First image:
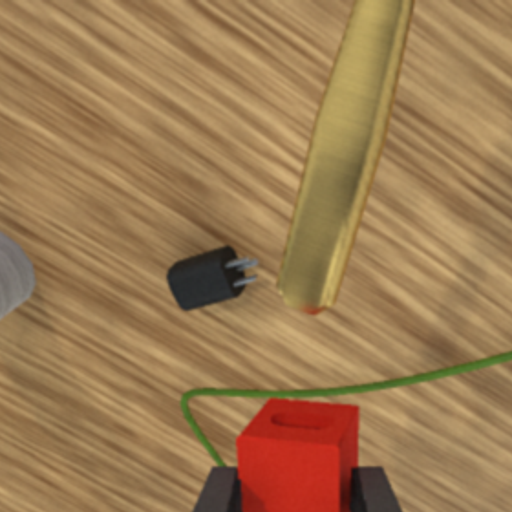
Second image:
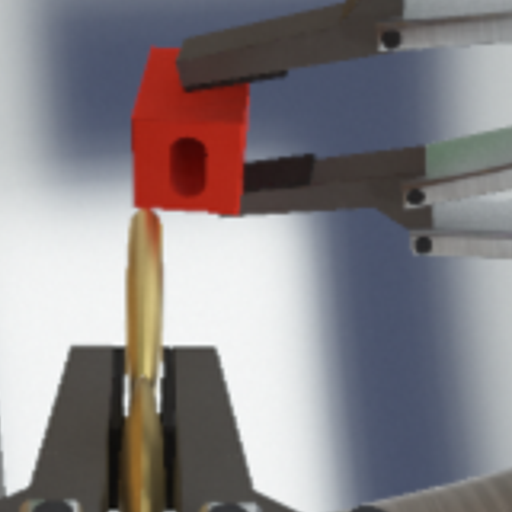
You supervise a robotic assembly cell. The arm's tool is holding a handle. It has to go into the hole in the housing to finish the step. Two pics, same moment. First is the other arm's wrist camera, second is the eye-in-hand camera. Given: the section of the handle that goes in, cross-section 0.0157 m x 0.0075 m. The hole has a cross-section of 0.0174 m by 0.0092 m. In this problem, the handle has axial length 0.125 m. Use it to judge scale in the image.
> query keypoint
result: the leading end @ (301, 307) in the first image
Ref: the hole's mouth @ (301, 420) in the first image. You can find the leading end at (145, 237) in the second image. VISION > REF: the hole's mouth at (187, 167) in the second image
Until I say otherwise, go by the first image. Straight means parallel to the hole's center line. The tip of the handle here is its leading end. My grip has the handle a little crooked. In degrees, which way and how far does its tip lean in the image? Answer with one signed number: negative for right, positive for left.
15.1°

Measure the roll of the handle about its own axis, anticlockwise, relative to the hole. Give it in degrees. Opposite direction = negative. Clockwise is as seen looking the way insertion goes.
0.0

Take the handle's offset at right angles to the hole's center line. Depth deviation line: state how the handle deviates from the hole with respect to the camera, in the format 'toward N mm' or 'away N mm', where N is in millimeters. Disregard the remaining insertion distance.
away 6.8 mm

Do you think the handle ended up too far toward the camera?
No

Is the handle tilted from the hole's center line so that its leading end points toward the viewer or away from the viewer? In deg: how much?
Away, 11.9°

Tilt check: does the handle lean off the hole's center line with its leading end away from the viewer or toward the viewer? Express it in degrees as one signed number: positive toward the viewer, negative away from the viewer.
-11.9

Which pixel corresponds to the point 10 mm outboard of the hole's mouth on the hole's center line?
(301, 384)

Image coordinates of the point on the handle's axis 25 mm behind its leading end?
(328, 208)

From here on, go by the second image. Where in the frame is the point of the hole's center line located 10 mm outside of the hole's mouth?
(183, 190)

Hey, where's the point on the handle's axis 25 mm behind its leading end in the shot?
(144, 277)

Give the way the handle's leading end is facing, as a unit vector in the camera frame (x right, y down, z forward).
[0.01, -0.35, 0.94]

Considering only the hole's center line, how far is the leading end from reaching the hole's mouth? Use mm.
28.1 mm

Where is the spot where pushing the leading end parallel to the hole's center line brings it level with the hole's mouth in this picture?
(160, 170)

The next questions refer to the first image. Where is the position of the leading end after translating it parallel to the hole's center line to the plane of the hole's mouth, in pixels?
(304, 409)

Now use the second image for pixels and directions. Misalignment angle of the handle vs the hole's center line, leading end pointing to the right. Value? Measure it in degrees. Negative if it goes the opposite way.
-4.1

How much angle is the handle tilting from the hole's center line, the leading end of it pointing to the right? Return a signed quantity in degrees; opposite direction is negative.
-4.1
